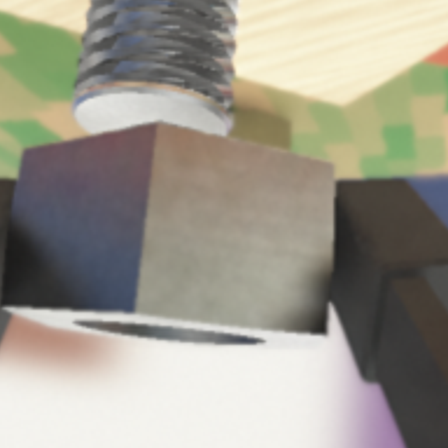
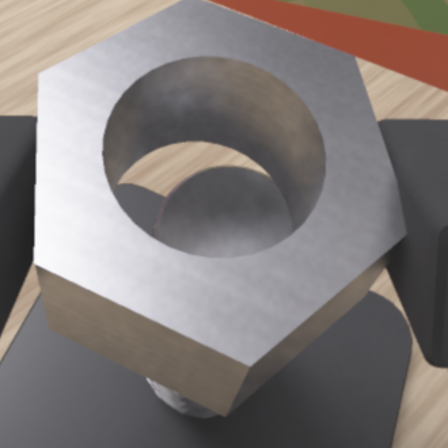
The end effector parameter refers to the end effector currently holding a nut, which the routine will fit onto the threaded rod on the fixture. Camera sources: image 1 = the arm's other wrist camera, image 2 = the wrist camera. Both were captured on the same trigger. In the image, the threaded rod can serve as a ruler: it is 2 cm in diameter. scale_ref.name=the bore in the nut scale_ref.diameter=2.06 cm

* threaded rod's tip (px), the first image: (150, 125)
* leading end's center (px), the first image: (184, 182)
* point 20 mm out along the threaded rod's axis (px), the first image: (129, 292)
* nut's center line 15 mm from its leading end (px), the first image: (171, 316)
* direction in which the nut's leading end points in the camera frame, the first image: [0.11, -0.88, 0.45]
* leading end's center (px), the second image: (199, 225)
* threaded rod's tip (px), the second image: (234, 236)
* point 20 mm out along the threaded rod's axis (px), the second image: (259, 152)
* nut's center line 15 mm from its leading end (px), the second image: (212, 157)
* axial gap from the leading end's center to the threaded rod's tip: 7.3 mm
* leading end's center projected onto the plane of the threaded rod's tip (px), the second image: (193, 251)
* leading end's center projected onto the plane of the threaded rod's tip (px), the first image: (190, 122)
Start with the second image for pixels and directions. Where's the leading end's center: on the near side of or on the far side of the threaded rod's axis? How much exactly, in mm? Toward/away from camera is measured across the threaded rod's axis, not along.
near side, 3.2 mm
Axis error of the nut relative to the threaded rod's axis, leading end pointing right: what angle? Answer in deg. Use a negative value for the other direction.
0
